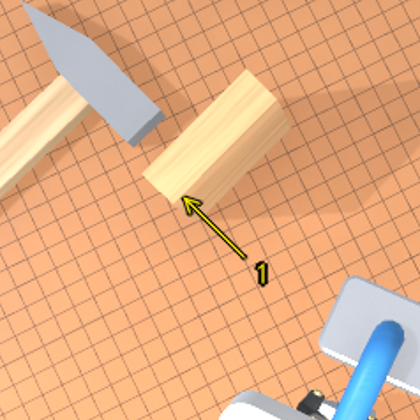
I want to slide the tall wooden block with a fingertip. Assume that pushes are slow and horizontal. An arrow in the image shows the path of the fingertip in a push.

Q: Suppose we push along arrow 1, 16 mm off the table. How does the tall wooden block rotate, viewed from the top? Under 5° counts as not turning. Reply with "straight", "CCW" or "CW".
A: CW
